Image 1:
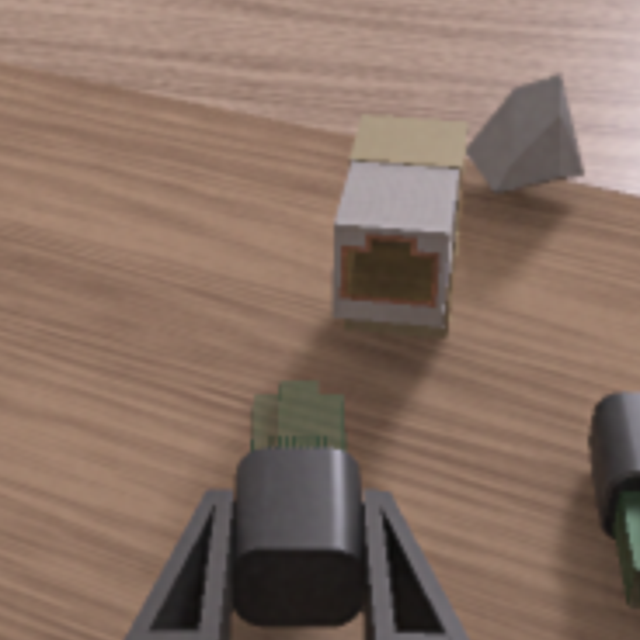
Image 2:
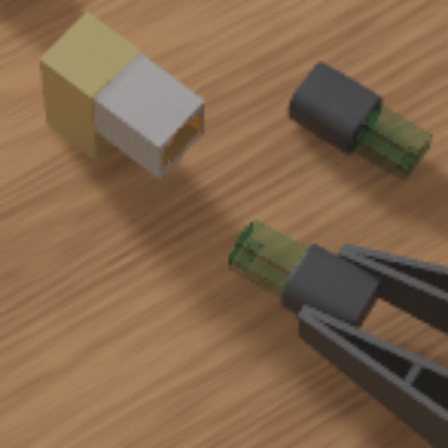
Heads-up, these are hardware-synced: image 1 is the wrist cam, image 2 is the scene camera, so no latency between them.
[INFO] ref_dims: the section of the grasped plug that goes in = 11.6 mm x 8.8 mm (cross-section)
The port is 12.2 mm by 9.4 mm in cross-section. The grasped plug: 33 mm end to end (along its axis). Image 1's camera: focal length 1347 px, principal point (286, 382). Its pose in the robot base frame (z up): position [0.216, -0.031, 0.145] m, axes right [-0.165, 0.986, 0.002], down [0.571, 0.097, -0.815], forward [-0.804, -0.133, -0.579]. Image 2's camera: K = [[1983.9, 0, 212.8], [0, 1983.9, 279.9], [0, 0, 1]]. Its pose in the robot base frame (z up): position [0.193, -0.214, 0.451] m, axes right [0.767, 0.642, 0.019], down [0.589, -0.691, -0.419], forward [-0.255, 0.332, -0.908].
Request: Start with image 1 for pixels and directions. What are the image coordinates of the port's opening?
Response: (389, 276)
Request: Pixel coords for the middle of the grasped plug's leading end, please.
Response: (298, 413)
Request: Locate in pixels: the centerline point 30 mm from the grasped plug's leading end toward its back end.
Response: (297, 570)
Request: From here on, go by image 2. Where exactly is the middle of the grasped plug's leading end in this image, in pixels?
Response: (240, 243)
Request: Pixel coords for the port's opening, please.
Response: (182, 140)
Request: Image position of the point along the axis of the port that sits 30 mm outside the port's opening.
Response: (282, 215)
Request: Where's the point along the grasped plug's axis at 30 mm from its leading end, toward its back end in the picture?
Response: (354, 305)
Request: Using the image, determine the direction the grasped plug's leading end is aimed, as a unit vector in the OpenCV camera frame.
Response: [-0.86, -0.47, 0.21]
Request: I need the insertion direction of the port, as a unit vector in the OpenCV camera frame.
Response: [-0.77, -0.59, 0.26]
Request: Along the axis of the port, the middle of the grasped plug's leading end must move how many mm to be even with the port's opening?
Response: 25 mm
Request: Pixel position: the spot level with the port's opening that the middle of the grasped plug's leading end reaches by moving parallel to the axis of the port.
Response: (157, 180)
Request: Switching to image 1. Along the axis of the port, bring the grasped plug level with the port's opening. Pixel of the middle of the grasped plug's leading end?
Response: (325, 311)
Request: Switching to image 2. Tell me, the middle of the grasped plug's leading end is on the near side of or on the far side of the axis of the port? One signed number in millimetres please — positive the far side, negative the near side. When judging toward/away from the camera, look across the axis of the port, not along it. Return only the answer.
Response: 3
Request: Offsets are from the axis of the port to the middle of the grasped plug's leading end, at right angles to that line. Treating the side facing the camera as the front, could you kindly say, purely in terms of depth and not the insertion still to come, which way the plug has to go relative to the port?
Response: Toward the front
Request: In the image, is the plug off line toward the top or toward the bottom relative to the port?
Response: Toward the bottom
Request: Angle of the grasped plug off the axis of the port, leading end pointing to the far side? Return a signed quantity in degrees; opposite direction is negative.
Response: -3
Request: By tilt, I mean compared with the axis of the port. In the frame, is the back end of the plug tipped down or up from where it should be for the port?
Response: up
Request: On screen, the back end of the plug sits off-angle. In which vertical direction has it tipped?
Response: Up
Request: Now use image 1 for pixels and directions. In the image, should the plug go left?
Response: No
